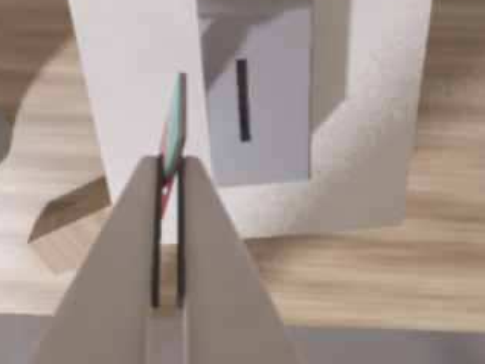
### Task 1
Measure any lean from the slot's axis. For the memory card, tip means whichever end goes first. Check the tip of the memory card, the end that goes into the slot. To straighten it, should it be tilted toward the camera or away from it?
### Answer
Away from it

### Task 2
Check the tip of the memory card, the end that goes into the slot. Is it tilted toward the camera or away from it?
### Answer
Toward the camera

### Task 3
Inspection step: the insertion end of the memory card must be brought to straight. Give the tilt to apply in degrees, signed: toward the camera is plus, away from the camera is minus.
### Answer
-3°

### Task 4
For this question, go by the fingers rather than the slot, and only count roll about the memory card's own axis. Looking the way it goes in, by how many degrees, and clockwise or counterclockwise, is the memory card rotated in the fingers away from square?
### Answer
It's rotated 12° clockwise away from square.

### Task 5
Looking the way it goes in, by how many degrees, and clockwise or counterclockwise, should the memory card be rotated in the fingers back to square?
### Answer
It should be rotated 12° counterclockwise back to square.

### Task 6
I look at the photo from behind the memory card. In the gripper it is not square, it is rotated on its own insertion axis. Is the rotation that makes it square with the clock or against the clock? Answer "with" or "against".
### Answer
against

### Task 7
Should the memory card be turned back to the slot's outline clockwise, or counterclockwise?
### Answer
counterclockwise

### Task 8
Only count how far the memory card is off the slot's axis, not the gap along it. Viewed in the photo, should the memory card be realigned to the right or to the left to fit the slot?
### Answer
Right

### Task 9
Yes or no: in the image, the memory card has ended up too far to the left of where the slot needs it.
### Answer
Yes
